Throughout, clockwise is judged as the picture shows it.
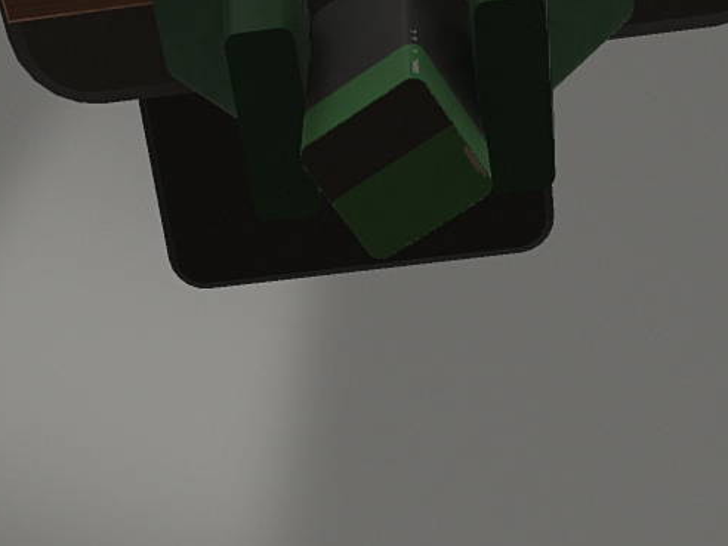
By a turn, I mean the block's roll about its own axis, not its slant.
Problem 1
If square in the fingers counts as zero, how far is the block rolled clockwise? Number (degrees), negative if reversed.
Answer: -27
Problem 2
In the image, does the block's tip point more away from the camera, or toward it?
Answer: Toward
